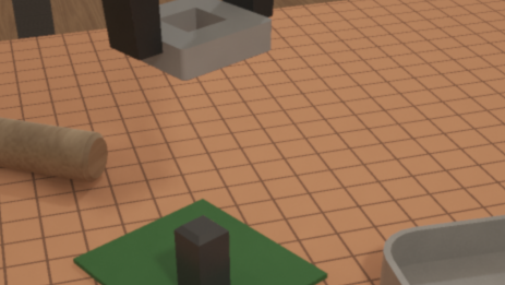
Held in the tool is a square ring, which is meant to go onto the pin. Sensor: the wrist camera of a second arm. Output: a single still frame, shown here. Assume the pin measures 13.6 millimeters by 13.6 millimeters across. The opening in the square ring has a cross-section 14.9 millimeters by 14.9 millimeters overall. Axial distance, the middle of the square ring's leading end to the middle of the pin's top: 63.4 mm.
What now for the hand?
It's lined up and straight, so guide it straight on.
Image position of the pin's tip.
[201, 225]
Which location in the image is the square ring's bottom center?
[193, 49]
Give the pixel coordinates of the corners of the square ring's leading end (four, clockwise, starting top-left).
[114, 48], [200, 21], [273, 50], [184, 82]
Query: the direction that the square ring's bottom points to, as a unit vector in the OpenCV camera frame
[0.02, 0.82, 0.56]
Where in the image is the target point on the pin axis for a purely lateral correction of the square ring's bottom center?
[192, 49]
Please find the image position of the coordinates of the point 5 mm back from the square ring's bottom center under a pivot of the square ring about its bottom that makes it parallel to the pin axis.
[192, 33]
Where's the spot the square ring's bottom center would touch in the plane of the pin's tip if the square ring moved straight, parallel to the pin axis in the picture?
[201, 225]
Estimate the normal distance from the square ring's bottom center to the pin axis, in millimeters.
0.1
